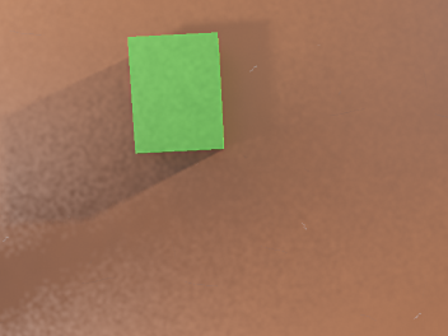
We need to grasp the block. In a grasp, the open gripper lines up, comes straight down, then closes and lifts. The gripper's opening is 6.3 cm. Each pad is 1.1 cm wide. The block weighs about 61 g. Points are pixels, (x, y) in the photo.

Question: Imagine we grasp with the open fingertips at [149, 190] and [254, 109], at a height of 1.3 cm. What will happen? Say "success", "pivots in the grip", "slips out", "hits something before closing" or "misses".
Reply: slips out
